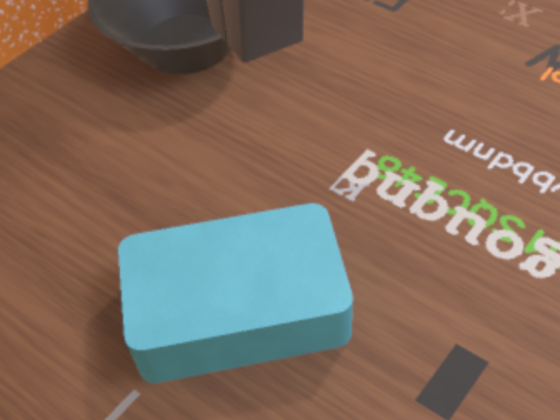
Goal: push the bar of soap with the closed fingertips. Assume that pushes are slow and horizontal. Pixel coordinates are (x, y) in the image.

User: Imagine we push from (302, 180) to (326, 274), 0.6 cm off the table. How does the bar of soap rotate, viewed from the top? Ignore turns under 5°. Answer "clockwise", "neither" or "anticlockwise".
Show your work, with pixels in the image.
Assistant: In the image, it goes mostly down.
The center of mass is at (235, 290). Projected to the push's height, it's at (237, 300).
The push's line passes right of the center of mass.
Pushing down, right of the center of mass, turns it clockwise.
Answer: clockwise
